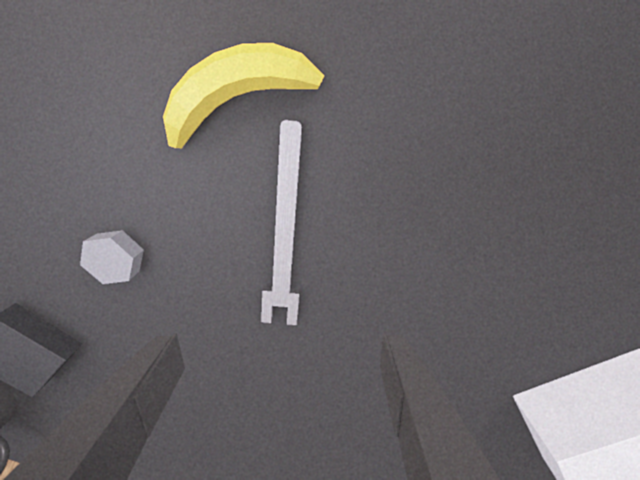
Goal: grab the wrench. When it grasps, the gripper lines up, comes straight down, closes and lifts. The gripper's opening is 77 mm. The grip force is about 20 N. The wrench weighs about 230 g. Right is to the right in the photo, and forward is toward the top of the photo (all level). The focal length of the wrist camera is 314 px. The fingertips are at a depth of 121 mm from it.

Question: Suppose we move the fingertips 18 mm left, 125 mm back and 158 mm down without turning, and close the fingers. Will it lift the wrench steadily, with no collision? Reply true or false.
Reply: false

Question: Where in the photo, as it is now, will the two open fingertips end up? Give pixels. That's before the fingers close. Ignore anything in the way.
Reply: [249, 335] and [326, 335]
